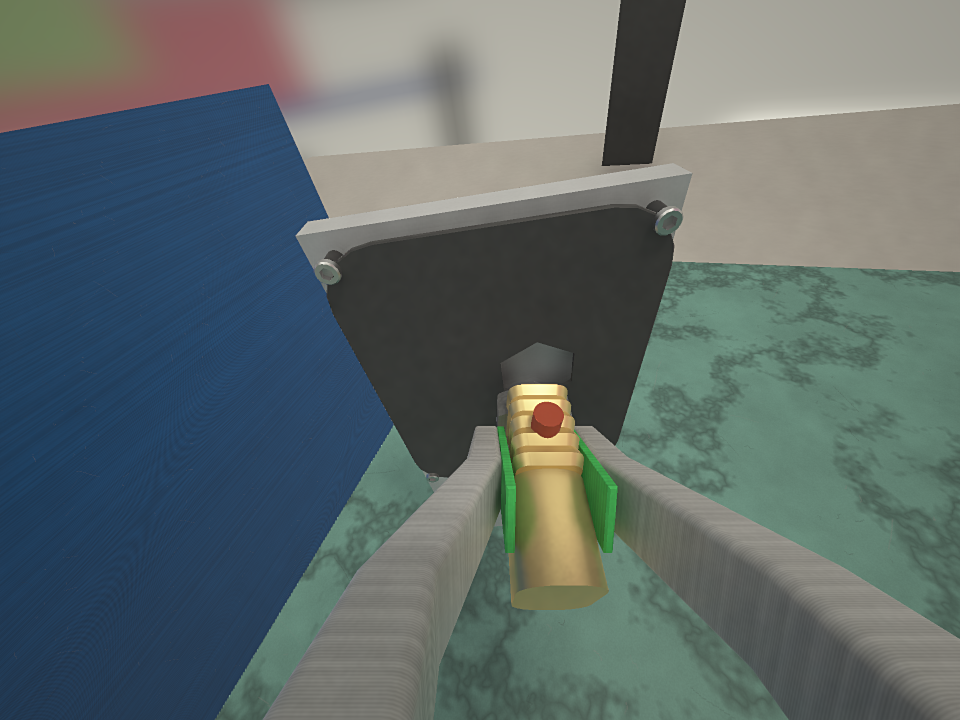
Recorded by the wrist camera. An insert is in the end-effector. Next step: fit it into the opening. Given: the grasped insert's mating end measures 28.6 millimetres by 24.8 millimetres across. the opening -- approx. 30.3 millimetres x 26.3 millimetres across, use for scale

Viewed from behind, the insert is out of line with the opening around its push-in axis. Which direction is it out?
Clockwise

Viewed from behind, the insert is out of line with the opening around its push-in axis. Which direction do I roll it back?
Counterclockwise

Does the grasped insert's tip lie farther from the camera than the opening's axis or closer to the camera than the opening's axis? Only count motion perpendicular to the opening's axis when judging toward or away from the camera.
Farther

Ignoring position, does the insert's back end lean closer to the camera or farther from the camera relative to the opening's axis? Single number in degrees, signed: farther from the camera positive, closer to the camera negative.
0

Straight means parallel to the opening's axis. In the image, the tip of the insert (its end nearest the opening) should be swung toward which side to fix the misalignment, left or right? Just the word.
left

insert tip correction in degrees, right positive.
-3

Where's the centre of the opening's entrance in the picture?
(537, 372)

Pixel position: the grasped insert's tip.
(529, 404)

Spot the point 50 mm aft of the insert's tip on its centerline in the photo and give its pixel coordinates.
(550, 557)

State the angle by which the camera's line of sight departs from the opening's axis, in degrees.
48°

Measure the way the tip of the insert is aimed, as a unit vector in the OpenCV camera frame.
[0.00, -0.71, 0.71]

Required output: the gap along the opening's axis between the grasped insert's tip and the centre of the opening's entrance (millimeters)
7.8 mm

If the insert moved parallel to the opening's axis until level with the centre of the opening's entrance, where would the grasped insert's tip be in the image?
(526, 389)

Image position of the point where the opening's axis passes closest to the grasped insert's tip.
(541, 388)

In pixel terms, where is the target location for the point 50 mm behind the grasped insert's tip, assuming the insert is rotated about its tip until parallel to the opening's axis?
(560, 555)
